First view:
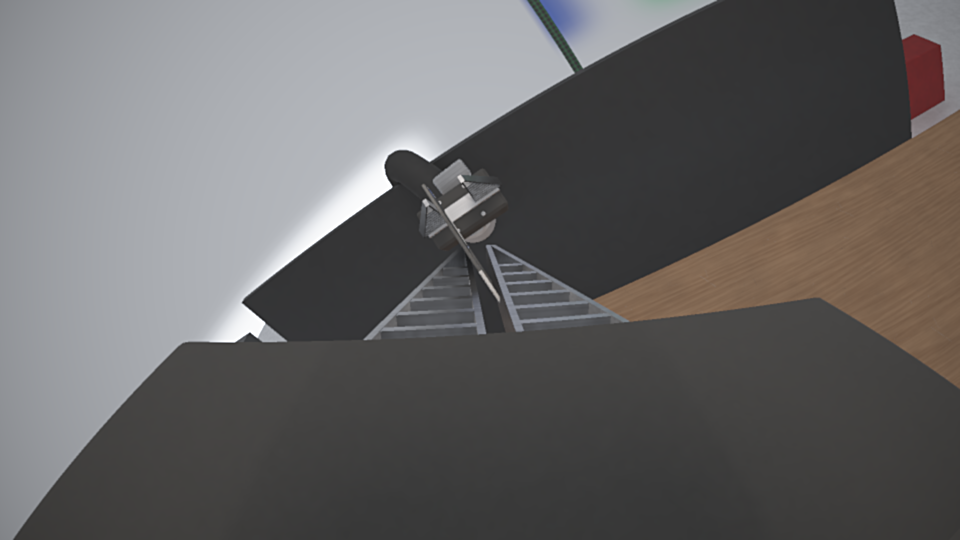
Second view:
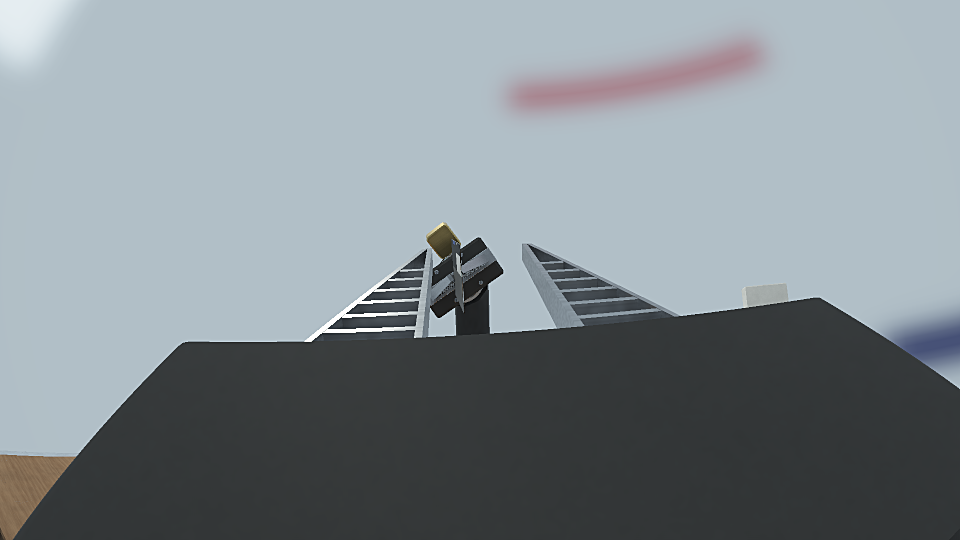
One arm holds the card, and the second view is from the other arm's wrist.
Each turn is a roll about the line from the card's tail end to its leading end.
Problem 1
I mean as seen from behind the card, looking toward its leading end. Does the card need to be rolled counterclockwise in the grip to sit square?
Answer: no
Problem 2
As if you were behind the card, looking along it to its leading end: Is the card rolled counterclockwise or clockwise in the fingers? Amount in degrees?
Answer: counterclockwise, 31°
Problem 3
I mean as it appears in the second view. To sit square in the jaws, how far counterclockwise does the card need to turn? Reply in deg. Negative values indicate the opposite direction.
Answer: 31
